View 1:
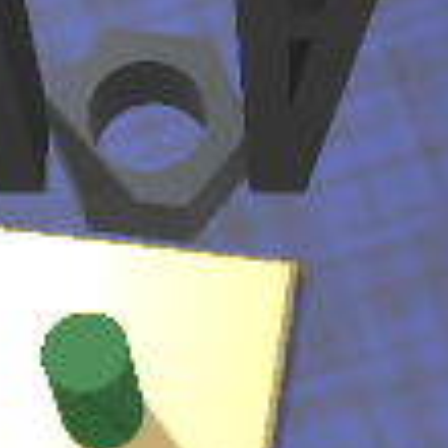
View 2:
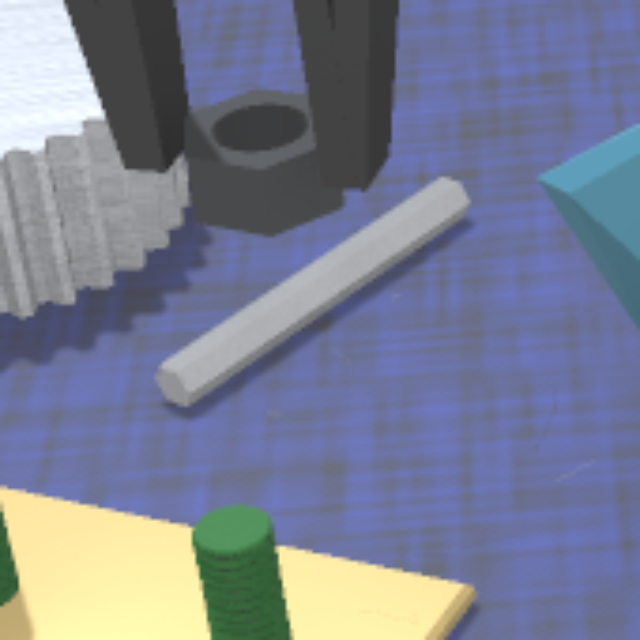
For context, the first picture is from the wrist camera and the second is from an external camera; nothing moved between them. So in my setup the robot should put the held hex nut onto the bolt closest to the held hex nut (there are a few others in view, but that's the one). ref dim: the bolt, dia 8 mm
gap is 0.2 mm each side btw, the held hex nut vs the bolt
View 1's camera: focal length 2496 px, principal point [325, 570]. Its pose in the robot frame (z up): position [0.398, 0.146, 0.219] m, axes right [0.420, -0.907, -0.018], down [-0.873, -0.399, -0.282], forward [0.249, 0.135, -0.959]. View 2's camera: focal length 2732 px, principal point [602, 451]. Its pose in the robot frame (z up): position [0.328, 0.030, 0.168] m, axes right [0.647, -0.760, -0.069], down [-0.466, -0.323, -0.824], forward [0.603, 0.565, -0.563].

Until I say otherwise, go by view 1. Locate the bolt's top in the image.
[84, 351]
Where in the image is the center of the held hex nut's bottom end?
[153, 157]
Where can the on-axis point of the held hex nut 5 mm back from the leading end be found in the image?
[148, 127]
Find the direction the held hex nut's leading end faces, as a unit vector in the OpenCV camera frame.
[0.00, 0.27, 0.96]
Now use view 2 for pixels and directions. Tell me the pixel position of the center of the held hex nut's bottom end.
[270, 196]
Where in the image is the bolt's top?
[231, 527]
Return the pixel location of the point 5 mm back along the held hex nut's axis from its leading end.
[262, 146]
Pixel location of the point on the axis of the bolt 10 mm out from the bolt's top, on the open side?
[216, 440]
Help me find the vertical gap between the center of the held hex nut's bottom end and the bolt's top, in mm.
36 mm
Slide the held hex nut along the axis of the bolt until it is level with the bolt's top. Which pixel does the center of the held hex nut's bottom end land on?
[322, 532]
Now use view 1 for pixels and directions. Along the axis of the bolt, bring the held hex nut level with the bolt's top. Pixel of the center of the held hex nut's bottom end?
[189, 342]
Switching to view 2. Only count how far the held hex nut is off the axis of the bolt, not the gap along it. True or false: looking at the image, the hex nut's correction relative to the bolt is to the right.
False
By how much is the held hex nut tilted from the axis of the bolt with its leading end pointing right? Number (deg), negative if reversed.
-0.5
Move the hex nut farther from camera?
Yes
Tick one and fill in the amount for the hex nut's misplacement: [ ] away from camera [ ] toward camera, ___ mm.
Toward camera, 3 mm
